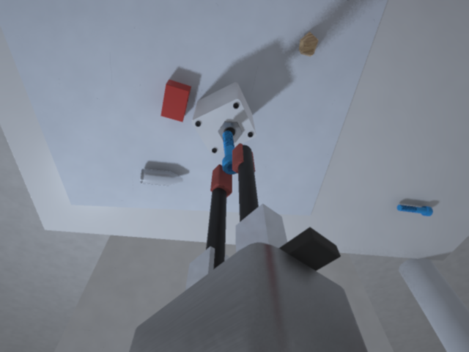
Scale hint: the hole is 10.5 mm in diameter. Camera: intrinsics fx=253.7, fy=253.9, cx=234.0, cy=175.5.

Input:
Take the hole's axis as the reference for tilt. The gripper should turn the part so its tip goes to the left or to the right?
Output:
So the tip goes to the right.
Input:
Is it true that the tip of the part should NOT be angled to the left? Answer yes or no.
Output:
yes
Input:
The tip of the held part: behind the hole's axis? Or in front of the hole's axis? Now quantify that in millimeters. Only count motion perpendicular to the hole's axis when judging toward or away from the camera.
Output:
2 mm in front
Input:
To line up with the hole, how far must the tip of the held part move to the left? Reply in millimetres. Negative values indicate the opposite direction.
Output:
-3
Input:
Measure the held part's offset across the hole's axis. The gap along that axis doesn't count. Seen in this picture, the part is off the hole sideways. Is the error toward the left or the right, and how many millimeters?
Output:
Toward the left, 3 mm
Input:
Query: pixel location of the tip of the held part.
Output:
(227, 135)
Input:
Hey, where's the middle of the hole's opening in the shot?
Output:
(230, 132)
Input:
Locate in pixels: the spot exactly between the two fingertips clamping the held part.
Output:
(232, 162)
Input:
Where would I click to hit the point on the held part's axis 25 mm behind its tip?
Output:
(229, 149)
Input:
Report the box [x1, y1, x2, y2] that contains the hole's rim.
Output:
[225, 127, 235, 137]
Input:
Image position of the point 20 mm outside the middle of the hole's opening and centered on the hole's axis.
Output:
(230, 142)
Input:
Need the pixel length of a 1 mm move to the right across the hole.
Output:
1.0
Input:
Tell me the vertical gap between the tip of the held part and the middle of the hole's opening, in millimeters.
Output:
10
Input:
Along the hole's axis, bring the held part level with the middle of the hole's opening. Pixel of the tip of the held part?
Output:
(227, 130)
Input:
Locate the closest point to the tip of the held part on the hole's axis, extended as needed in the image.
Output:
(230, 137)
